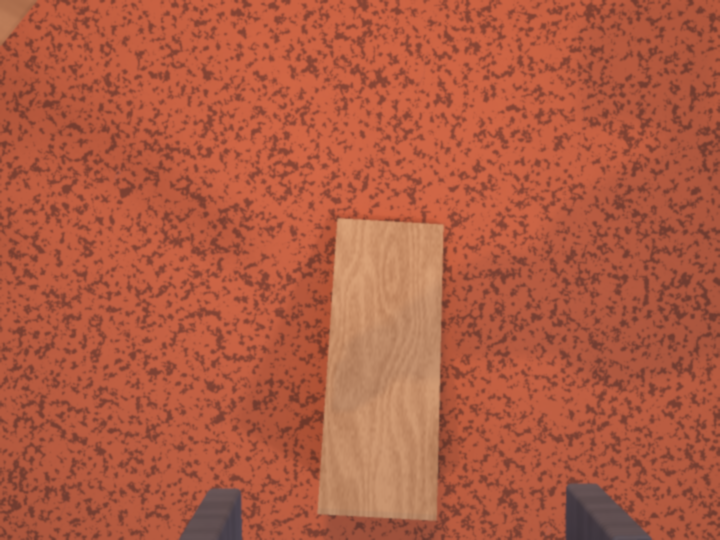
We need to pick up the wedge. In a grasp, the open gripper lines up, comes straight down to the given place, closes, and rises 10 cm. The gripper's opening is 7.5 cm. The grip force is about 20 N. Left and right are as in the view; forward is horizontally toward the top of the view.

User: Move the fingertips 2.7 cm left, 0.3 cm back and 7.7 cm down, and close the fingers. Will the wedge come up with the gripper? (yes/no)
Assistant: no

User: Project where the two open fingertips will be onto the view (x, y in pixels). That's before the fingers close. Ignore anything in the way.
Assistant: [209, 430] and [416, 427]

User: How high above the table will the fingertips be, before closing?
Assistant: 1.0 cm

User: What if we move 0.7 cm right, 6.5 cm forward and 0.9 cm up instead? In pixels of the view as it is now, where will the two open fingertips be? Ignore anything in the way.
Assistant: [266, 236] and [617, 231]

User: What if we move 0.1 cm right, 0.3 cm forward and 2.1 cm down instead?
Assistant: [262, 470] and [543, 466]

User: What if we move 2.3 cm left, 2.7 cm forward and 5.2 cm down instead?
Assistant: [200, 361] and [437, 358]

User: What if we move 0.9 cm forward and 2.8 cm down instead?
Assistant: [261, 441] and [530, 437]

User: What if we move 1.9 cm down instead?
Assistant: [256, 485] and [539, 481]
